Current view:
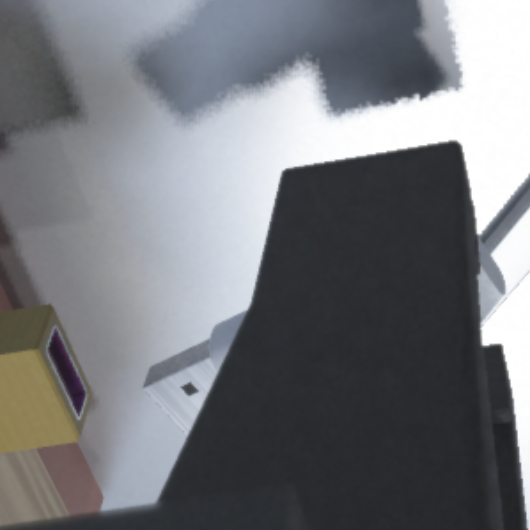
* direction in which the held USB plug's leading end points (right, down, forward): [-0.85, 0.42, 0.32]
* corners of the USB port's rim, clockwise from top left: [55, 326], [86, 393], [78, 418], [46, 350]
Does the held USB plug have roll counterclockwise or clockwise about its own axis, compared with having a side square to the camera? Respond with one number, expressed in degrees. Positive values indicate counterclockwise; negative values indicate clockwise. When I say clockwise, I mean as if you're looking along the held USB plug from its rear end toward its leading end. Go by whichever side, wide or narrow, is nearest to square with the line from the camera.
+32
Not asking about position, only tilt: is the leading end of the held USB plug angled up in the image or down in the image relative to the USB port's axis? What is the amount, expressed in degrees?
down, 14°
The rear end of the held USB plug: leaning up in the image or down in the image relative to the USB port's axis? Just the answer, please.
up
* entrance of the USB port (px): [67, 372]
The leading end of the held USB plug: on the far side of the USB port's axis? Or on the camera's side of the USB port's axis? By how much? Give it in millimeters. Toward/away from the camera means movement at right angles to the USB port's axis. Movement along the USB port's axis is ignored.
far side, 5.8 mm
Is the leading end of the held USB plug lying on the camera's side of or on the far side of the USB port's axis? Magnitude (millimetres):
far side, 5.8 mm
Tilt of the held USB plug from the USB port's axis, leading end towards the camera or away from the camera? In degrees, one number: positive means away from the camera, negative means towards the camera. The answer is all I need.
+15
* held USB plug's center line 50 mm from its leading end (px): [486, 262]
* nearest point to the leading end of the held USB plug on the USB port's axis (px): [152, 359]
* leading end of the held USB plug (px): [171, 406]
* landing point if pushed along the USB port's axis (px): [89, 418]
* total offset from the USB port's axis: 8.8 mm
